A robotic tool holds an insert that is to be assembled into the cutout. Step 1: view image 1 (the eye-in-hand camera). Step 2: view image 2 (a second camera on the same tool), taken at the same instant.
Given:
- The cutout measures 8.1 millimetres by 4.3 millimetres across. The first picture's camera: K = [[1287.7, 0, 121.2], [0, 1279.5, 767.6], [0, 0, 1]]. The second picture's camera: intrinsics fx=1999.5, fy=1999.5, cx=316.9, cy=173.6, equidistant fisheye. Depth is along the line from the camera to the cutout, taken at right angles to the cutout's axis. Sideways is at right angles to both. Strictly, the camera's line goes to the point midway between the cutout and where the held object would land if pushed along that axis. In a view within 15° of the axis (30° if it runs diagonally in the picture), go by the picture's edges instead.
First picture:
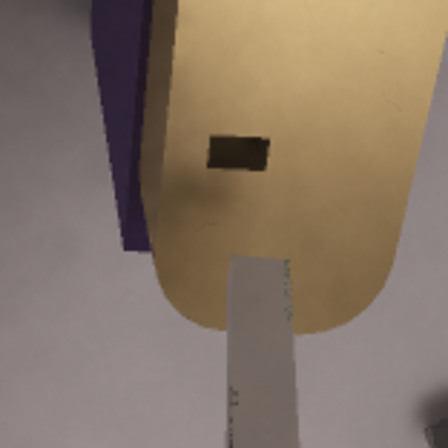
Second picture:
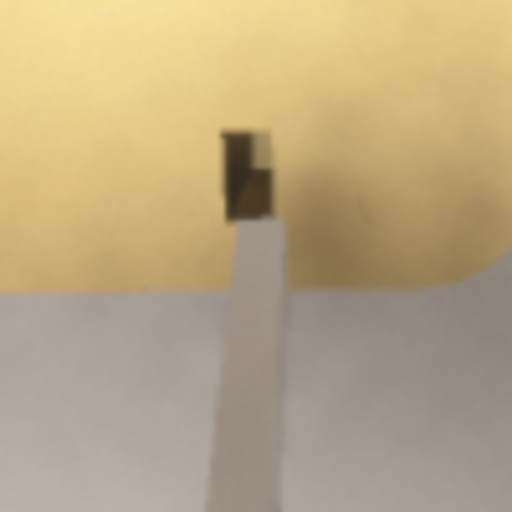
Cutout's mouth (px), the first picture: (238, 153)
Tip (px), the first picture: (258, 269)
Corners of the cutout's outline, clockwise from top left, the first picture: (210, 134), (270, 138), (265, 171), (206, 168)
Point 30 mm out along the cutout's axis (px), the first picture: (270, 247)
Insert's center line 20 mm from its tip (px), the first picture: (260, 358)
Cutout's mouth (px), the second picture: (248, 176)
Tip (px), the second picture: (263, 264)
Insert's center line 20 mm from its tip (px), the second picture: (254, 385)
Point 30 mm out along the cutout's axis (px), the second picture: (196, 274)
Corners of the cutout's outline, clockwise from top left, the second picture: (221, 130), (272, 129), (275, 222), (225, 223)
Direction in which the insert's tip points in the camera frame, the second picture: [0.00, -0.34, 0.94]
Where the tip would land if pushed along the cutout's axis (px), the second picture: (299, 179)
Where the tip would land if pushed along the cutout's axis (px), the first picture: (231, 185)
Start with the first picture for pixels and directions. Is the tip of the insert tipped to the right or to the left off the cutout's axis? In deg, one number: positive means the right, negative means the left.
+8
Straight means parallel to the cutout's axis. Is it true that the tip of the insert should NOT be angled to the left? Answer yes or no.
no
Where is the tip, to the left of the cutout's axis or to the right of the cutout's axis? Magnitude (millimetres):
2 mm left
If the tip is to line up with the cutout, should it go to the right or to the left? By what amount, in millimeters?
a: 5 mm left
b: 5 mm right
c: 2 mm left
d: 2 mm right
d
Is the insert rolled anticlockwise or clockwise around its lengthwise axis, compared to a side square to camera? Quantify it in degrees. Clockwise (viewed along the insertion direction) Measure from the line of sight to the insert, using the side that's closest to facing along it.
10° clockwise
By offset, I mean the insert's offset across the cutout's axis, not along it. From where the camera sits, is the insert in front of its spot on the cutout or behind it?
behind
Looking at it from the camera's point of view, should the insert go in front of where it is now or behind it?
front
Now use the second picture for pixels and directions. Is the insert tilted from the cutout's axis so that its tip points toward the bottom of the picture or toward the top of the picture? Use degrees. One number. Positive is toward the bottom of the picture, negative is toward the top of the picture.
-6
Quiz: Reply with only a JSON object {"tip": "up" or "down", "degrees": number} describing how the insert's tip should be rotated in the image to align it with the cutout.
{"tip": "down", "degrees": 6}
